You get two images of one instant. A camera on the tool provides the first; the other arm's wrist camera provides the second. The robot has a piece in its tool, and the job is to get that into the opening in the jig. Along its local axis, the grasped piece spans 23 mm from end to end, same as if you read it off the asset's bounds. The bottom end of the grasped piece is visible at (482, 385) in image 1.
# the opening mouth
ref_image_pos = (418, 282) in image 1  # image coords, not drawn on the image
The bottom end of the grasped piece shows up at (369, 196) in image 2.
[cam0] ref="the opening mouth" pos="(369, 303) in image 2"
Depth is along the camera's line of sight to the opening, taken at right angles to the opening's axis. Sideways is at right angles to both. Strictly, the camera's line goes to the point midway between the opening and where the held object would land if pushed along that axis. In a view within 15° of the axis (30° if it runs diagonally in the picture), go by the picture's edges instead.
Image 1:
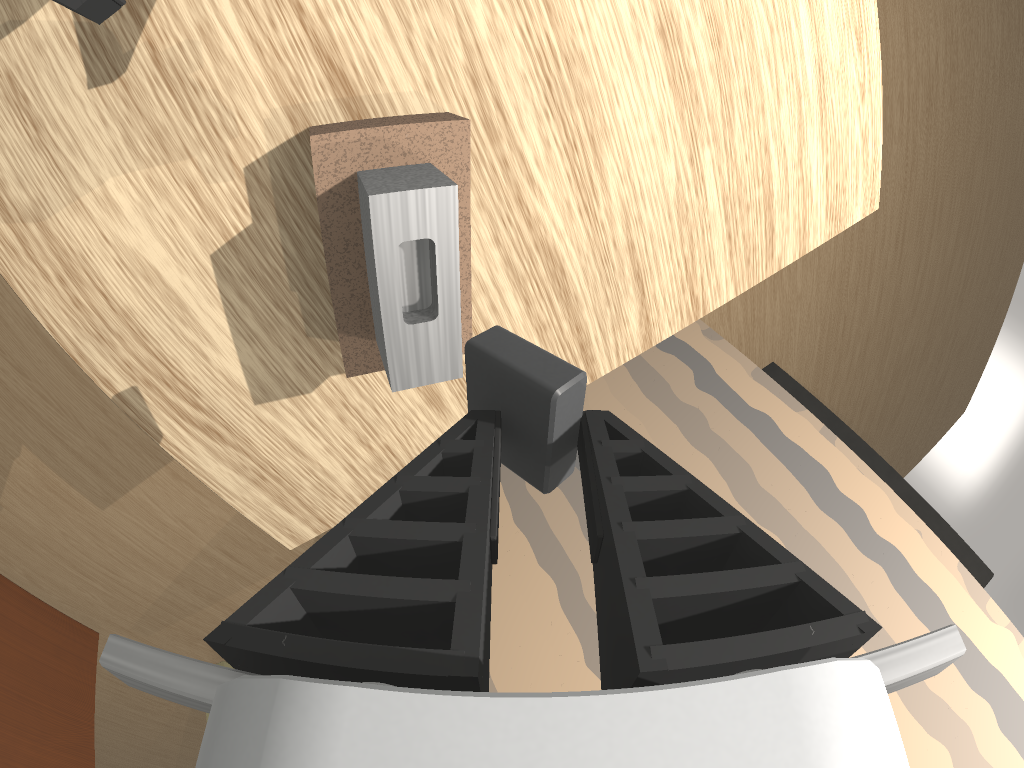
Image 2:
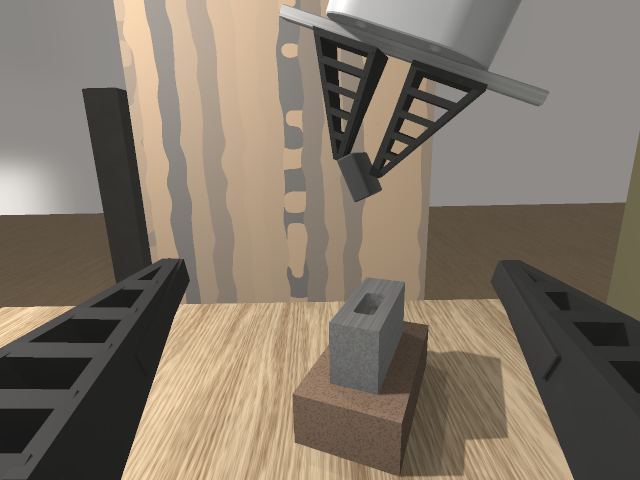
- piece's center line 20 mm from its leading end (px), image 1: (553, 430)
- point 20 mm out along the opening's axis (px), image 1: (433, 310)
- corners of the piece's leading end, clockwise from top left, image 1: (464, 342), (496, 325), (496, 420), (469, 438)
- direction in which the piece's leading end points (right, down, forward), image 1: [-0.72, -0.44, 0.54]
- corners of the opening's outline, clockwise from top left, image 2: (366, 292), (385, 295), (373, 315), (352, 312)
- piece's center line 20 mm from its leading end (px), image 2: (354, 161)
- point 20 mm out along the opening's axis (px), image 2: (370, 271)
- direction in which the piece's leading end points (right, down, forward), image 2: [0.40, 0.91, 0.07]
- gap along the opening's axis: 64.4 mm
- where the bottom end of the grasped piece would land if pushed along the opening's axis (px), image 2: (367, 306)
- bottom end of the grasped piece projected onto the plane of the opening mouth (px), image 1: (417, 269)
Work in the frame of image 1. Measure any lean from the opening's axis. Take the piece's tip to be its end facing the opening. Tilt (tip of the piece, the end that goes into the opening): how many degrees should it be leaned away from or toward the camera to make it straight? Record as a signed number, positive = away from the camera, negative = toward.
10°
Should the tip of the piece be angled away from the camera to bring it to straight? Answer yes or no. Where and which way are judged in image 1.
yes
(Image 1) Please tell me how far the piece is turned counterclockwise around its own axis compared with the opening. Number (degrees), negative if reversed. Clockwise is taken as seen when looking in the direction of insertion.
1
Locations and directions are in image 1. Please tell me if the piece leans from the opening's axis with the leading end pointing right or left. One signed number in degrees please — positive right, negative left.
-22
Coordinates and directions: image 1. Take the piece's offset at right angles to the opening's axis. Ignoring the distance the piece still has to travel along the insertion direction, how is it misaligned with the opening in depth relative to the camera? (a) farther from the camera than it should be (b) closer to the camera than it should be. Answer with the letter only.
b
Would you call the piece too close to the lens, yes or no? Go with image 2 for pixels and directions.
Yes
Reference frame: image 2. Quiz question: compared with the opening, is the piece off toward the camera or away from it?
Toward it
